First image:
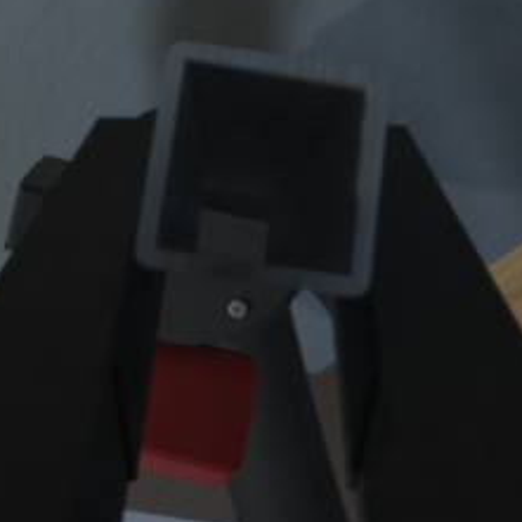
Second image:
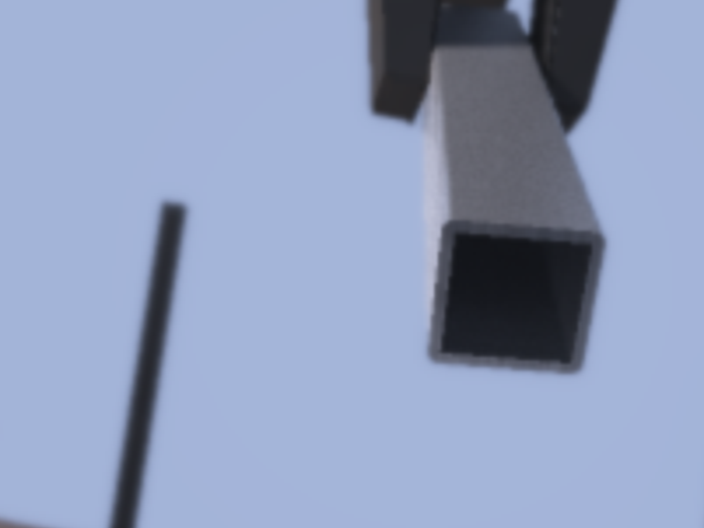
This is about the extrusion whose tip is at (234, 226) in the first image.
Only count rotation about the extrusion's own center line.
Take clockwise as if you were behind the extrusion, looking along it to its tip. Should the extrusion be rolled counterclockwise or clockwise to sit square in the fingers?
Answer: Counterclockwise
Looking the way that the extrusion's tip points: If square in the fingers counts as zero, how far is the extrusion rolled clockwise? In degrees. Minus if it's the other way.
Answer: 6
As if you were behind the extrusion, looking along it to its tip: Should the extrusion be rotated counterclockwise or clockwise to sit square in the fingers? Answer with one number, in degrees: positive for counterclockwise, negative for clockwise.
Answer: 6
